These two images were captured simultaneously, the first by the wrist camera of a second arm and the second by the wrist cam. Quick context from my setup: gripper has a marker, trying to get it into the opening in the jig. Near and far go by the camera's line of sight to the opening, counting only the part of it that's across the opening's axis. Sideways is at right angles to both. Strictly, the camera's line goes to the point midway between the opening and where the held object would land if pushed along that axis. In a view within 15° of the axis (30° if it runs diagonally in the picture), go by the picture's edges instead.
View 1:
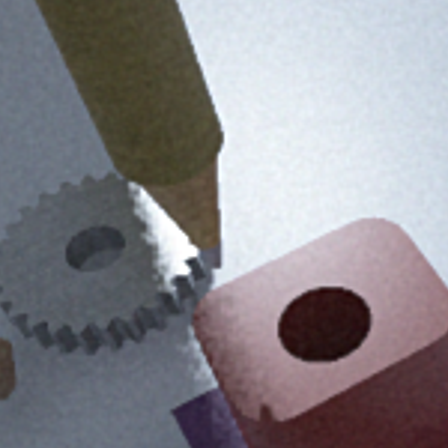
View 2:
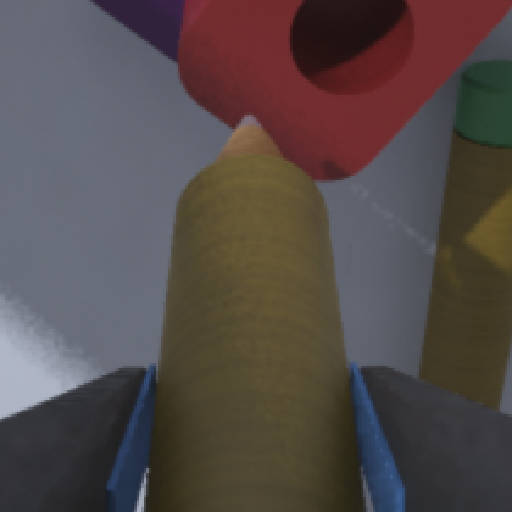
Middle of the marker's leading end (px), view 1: (217, 265)
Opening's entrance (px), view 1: (324, 323)
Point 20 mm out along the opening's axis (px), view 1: (306, 265)
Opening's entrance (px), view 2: (351, 36)
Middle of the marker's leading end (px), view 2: (249, 121)
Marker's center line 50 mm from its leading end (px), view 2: (251, 287)
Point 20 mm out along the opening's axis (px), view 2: (362, 81)
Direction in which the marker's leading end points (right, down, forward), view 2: [0.09, -0.51, 0.85]
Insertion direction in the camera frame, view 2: [0.09, -0.51, 0.85]
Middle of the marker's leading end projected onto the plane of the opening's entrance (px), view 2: (248, 73)
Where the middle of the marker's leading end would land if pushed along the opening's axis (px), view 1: (242, 325)

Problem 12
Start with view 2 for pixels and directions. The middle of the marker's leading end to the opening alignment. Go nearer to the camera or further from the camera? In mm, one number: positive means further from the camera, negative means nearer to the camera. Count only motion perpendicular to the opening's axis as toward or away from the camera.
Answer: -3.4
